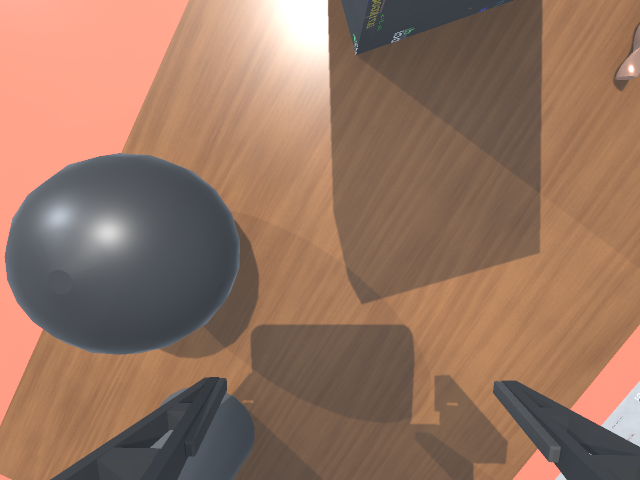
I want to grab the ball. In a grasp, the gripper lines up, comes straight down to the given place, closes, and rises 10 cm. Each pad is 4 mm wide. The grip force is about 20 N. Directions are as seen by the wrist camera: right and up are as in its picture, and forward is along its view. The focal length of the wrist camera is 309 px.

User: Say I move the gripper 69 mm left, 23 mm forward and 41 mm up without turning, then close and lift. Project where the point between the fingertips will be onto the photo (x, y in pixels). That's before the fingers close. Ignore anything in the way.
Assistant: [163, 245]

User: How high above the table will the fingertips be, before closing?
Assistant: 21 mm

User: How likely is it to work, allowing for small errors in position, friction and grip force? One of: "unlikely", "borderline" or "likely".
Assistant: likely
